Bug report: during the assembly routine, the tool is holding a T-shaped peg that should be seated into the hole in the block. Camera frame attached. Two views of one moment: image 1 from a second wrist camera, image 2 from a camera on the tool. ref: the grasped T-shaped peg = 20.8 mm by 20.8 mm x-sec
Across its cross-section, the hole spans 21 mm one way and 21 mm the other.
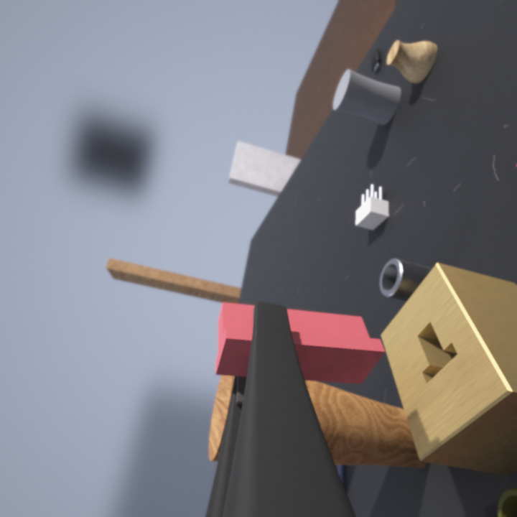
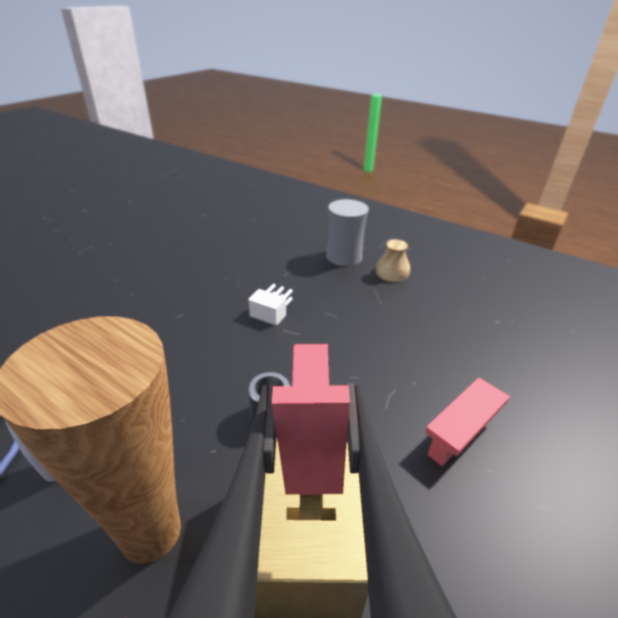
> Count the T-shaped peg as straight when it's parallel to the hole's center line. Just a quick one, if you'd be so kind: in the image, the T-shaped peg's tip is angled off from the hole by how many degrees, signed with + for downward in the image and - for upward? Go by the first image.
-6°

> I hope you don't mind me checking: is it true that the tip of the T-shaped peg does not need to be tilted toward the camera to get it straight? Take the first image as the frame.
No

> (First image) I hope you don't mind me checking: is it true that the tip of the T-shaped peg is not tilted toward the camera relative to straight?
Yes

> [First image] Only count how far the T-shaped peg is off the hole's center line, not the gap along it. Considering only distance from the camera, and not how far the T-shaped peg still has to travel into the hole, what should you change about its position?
Move it farther from the camera

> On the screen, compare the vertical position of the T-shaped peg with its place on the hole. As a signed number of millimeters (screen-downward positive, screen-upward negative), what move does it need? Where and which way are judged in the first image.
-4.8 mm

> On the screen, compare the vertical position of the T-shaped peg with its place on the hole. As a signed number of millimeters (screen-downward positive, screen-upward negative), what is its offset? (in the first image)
+4.8 mm
